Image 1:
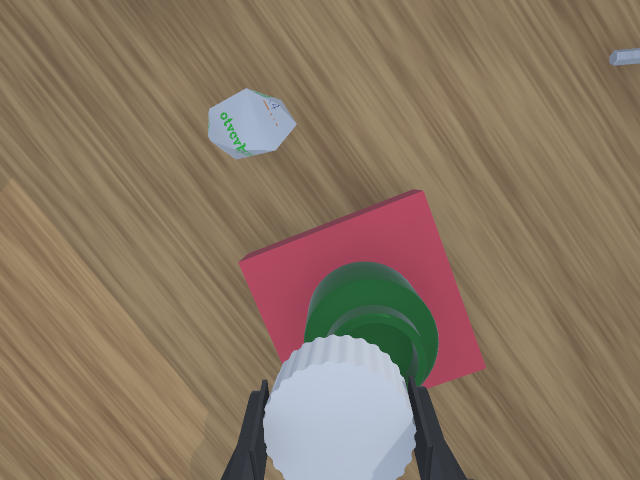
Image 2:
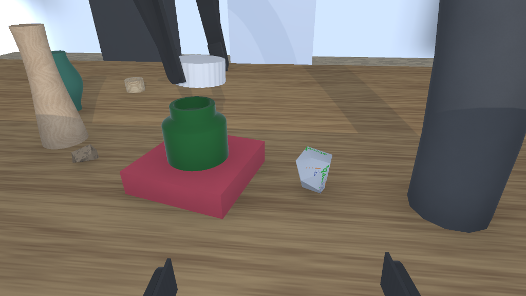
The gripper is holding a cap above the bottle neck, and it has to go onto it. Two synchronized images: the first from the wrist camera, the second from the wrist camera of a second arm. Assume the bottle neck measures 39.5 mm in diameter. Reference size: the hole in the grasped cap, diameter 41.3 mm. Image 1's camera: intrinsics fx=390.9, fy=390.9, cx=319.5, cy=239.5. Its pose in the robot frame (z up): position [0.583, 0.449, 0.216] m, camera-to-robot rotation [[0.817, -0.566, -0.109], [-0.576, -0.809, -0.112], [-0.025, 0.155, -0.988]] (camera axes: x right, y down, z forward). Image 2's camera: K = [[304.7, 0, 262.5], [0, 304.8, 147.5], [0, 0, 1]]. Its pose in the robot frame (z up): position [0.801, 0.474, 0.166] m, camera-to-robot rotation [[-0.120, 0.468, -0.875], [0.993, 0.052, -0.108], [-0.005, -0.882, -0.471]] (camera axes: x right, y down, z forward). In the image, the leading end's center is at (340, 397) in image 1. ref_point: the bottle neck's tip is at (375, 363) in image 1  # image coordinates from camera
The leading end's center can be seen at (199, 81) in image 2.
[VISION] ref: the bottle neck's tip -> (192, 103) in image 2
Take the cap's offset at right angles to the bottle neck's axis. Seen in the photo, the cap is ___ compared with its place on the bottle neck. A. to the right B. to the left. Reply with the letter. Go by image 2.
A

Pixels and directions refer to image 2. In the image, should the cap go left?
Yes

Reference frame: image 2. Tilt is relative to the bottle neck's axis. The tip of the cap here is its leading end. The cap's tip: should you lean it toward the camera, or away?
away

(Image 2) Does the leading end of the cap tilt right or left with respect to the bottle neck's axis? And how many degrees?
Left, 3°

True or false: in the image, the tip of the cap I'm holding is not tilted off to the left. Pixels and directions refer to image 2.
False

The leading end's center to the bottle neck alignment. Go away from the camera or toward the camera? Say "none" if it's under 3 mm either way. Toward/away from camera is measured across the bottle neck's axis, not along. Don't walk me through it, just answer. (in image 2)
Toward

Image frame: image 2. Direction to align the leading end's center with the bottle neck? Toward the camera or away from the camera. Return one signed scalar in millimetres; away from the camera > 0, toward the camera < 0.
-12.0
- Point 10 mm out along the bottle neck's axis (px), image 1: (379, 376)
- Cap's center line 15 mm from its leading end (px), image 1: (338, 424)
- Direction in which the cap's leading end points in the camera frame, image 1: [0.09, -0.16, 0.98]
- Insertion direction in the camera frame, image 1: [0.02, -0.15, 0.99]
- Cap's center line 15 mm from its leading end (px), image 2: (198, 64)
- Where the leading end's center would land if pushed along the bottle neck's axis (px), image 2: (201, 98)
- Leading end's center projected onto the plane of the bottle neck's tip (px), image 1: (339, 375)

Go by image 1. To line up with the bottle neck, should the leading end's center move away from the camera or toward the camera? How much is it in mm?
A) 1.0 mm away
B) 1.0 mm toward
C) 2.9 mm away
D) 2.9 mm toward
D
